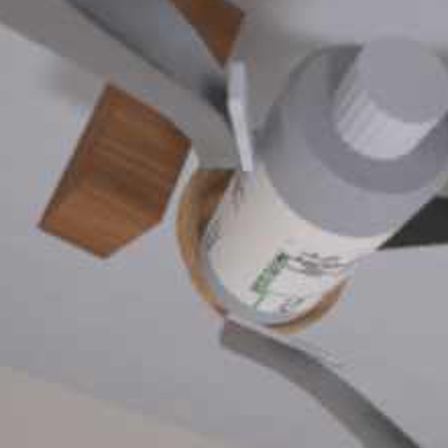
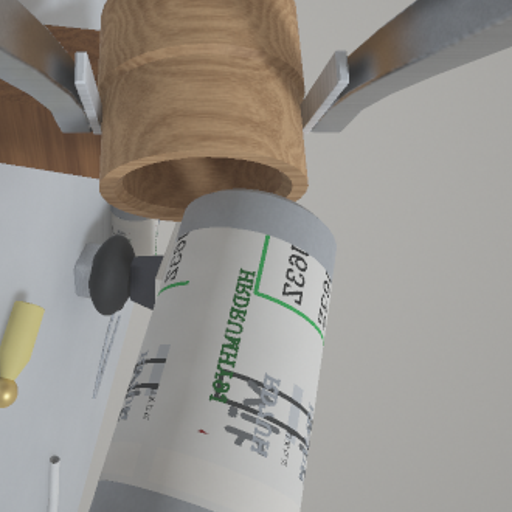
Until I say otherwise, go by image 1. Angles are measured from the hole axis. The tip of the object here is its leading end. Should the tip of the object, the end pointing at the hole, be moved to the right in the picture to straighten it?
Yes

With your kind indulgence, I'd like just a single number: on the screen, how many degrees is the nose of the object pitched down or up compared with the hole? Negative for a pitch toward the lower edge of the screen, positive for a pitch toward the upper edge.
-10°

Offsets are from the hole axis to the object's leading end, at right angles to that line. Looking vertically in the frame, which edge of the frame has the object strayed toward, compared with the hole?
The bottom edge
